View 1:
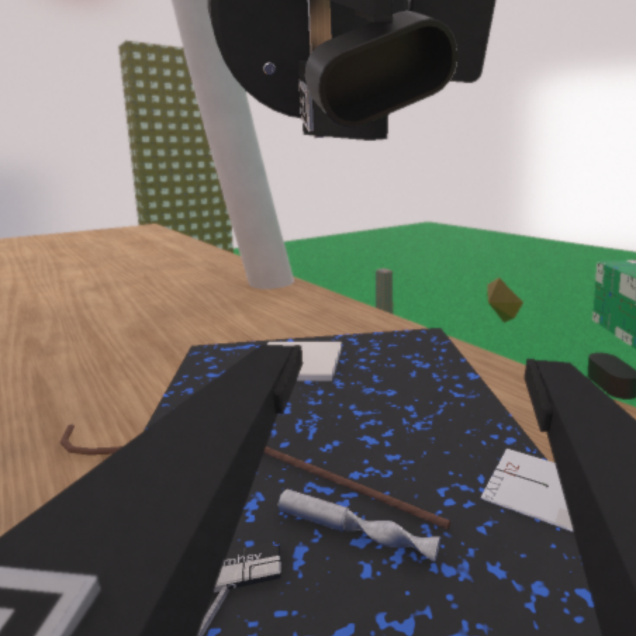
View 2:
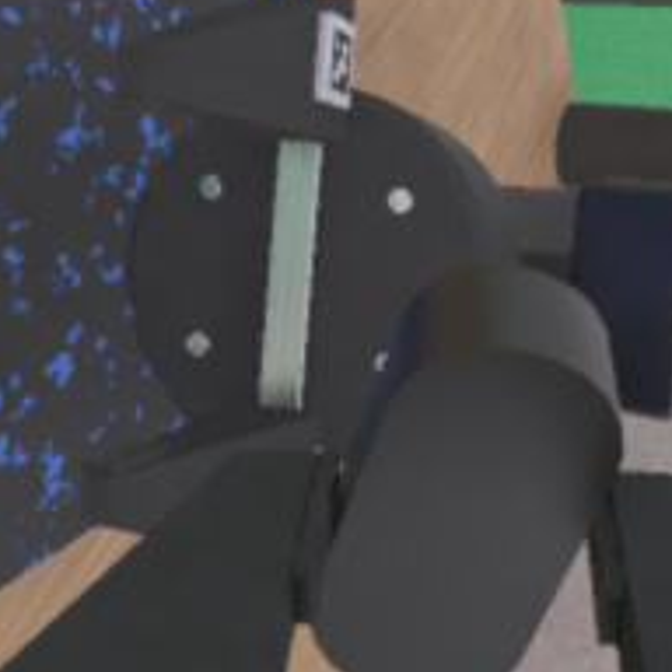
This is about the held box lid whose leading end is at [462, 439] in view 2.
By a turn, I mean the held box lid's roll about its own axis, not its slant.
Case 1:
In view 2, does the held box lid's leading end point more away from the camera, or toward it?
Away

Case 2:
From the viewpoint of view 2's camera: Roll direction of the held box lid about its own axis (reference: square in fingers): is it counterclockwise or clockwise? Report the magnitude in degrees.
18° clockwise

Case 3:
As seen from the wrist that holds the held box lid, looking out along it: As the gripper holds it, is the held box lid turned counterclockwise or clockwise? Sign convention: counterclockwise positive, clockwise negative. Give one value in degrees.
-18

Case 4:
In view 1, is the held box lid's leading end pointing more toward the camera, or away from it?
Toward
